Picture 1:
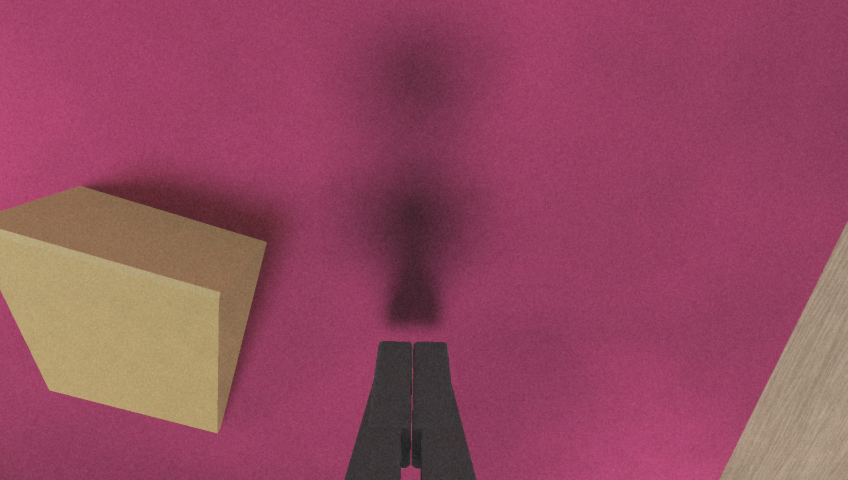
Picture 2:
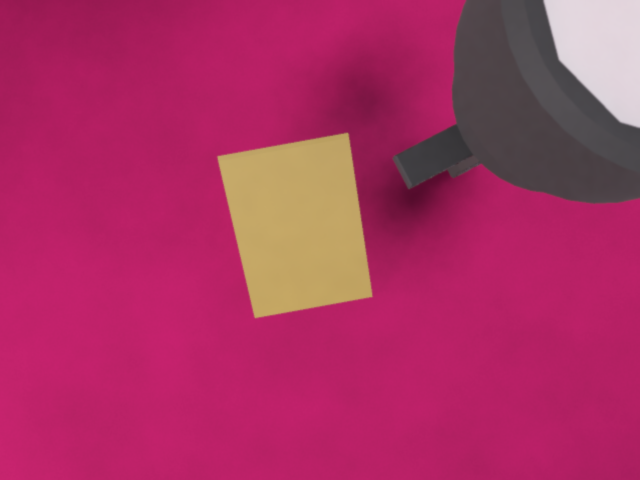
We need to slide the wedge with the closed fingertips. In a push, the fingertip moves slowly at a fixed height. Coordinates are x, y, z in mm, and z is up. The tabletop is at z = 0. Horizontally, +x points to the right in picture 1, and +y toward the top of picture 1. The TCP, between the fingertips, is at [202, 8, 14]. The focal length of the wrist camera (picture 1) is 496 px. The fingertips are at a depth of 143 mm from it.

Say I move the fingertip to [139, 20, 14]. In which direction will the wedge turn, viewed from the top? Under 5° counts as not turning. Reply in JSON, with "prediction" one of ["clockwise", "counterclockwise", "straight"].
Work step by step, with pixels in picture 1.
The push goes from [412, 358] to [188, 322].
In picture 1, it goes mostly left.
The center of mass is at [139, 307]. Projected to the push's height, it's at [136, 310].
The push's line passes through the center of mass.
Pushing left, through the center of mass, slides it with almost no turn.
Answer: {"prediction": "straight"}

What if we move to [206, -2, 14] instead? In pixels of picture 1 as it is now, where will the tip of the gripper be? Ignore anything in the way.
[426, 390]

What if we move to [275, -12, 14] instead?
[655, 416]

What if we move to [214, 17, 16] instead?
[456, 335]

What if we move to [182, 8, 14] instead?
[343, 358]
